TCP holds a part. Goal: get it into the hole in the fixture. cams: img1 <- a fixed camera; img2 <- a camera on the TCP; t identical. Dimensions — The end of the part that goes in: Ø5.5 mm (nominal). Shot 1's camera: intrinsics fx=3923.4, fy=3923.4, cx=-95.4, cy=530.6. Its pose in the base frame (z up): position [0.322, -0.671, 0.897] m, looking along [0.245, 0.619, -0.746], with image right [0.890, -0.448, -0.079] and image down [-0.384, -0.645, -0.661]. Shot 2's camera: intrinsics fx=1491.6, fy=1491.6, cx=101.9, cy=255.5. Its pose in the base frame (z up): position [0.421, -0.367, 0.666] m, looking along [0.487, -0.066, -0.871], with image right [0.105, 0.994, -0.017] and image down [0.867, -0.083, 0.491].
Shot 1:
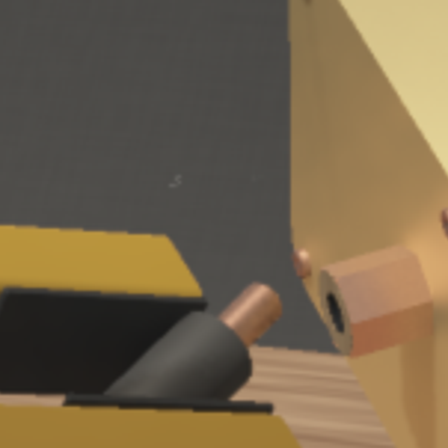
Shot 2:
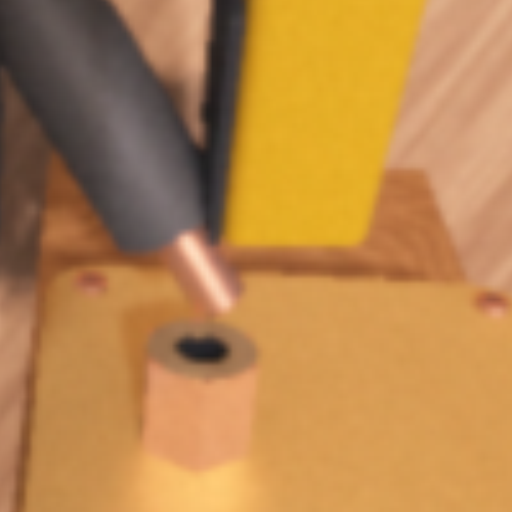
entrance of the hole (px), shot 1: [335, 313]
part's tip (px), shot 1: [268, 297]
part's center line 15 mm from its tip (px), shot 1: [197, 367]
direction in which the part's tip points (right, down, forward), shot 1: [0.64, -0.61, 0.48]
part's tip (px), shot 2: [223, 303]
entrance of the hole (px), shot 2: [202, 349]
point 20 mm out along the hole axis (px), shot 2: [219, 173]
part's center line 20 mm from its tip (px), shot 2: [121, 138]
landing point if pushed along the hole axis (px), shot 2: [215, 378]
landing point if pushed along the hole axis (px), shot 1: [332, 279]

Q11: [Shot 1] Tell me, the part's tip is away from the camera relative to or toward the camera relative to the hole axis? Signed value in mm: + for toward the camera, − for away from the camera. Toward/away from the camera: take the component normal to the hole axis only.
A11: +3.0

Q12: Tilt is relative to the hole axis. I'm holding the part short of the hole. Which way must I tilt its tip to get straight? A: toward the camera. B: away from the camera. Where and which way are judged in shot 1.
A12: A

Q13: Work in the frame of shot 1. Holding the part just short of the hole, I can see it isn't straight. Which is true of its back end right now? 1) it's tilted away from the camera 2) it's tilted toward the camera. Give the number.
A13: 2

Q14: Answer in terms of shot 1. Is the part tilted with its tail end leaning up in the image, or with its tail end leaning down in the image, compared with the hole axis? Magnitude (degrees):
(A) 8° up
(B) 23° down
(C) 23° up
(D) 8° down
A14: B

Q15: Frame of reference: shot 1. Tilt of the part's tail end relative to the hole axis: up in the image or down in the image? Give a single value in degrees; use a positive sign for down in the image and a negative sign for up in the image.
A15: +23

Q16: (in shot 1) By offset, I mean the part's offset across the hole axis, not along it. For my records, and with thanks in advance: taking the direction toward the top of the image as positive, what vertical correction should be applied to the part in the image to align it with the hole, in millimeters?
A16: -4.3 mm

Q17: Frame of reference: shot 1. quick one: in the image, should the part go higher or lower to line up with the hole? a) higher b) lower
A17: b

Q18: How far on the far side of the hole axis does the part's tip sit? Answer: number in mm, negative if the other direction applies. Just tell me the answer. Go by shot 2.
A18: -5.0

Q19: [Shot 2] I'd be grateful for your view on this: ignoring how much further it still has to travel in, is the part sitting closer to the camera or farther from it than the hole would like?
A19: closer
